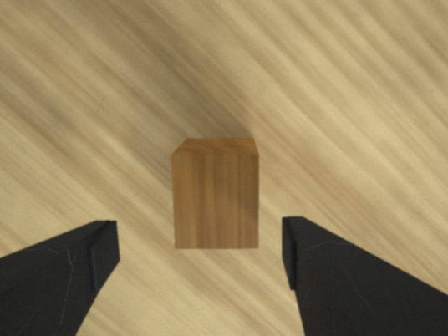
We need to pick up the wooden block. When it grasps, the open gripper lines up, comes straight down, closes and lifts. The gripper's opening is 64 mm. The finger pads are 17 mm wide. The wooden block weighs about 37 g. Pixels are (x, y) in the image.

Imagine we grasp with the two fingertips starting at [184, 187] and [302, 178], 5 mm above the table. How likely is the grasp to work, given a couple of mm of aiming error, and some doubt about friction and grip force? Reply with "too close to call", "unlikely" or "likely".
too close to call
